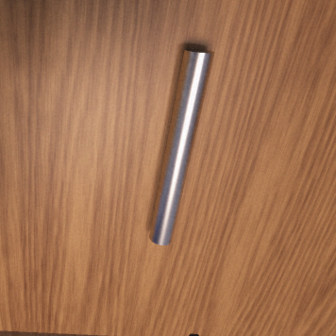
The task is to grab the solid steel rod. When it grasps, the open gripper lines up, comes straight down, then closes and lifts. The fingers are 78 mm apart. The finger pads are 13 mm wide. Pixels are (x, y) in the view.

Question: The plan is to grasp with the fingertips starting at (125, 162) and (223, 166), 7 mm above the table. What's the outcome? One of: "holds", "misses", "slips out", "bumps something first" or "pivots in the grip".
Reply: holds
